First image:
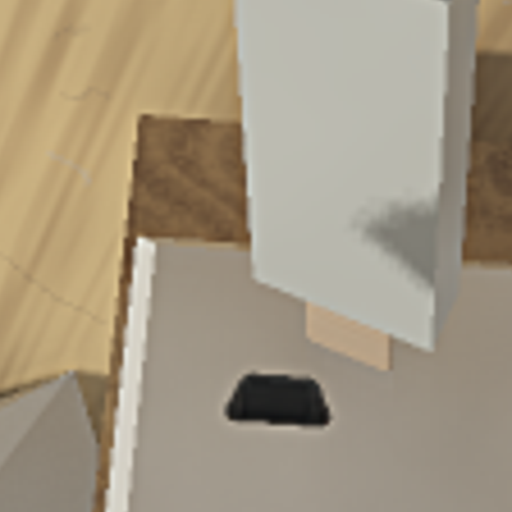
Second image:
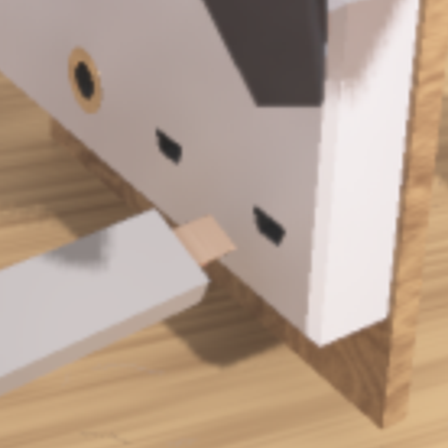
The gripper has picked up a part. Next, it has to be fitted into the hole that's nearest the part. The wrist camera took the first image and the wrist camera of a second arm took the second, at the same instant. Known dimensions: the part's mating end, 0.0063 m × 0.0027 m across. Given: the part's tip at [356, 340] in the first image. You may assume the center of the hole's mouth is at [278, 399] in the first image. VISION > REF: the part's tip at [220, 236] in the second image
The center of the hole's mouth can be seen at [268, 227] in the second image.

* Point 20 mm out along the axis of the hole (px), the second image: [138, 274]
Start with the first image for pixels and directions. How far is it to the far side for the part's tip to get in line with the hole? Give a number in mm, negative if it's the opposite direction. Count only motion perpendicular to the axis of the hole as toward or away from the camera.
-3.1
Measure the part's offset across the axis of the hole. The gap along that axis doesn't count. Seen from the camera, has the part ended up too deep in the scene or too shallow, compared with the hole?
Too deep
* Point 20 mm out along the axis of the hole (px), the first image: [300, 247]
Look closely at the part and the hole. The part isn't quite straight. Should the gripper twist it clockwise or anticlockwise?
anticlockwise
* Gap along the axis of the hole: 4.4 mm
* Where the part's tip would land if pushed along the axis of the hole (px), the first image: [350, 371]
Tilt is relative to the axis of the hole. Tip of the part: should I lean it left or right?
Left.
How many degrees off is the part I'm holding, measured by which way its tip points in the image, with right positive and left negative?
5°
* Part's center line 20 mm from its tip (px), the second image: [95, 290]
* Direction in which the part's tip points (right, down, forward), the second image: [0.70, -0.21, 0.69]
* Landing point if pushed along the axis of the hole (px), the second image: [246, 226]
